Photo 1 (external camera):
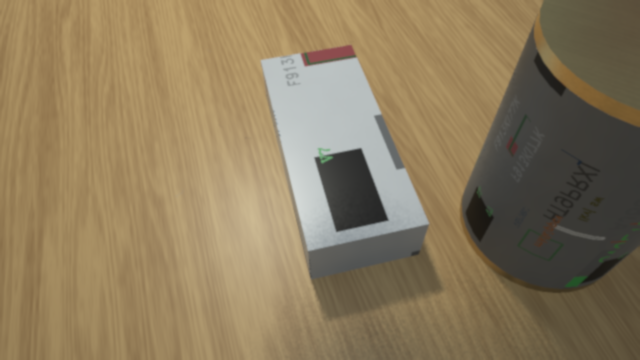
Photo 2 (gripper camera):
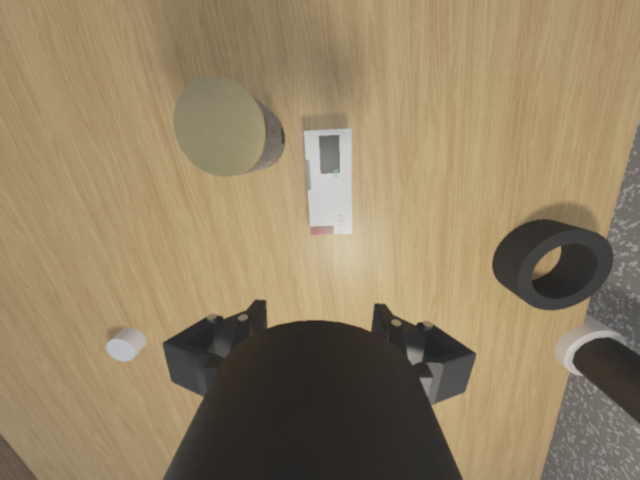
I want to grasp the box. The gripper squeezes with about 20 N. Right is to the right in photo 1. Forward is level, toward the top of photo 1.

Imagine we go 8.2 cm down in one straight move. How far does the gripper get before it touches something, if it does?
All the way
